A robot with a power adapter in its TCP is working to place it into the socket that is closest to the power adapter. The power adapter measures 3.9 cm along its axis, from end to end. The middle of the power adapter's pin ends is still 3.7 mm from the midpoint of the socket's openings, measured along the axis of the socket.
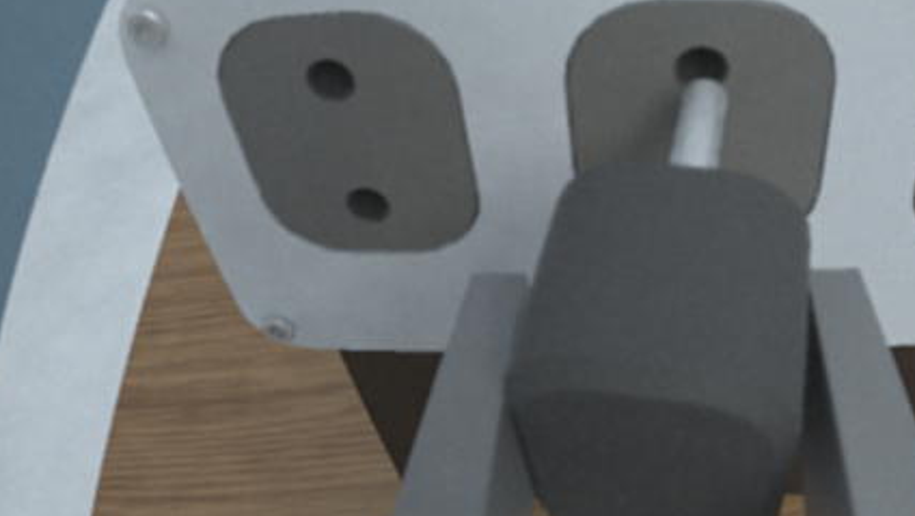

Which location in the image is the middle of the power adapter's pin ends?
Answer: (704, 160)
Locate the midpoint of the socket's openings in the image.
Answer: (699, 139)
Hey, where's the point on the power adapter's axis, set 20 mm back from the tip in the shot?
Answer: (679, 307)
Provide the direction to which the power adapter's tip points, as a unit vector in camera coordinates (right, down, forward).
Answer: [0.14, -0.73, 0.67]
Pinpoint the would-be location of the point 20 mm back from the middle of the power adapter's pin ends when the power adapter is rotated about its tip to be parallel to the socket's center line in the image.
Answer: (712, 299)
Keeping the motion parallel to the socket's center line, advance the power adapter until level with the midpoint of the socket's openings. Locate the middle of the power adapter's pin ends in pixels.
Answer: (702, 139)
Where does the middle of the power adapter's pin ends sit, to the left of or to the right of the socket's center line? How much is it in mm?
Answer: 0.3 mm right
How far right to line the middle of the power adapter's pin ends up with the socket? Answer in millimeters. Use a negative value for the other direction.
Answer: -0.3
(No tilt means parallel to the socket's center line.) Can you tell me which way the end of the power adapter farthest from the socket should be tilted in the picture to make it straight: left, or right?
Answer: Right
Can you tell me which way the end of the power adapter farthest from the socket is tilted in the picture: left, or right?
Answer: Left
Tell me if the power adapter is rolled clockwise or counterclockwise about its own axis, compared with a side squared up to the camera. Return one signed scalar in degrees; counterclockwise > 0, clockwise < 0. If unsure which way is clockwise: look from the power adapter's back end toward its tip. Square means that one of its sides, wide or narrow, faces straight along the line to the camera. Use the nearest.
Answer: 5.7
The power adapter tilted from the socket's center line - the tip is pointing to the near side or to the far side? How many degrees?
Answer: 3.2 deg to the near side
